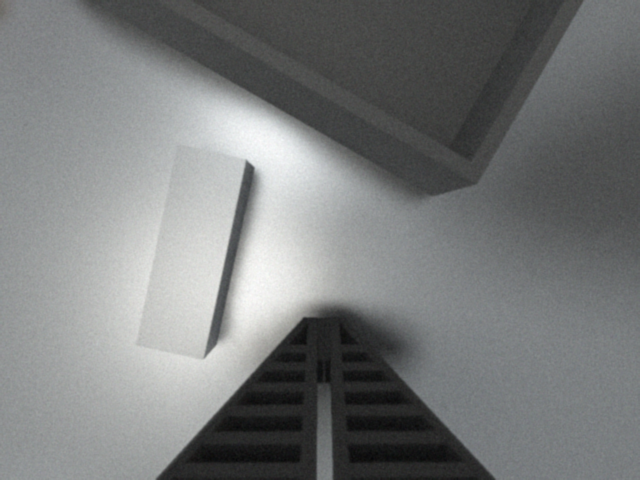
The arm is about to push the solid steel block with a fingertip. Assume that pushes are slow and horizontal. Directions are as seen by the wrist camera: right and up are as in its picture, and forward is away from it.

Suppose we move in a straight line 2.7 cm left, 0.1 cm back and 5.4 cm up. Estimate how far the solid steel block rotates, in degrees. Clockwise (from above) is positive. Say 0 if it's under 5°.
-17

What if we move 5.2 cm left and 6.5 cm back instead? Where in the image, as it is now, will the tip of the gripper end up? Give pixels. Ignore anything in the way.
[6, 416]
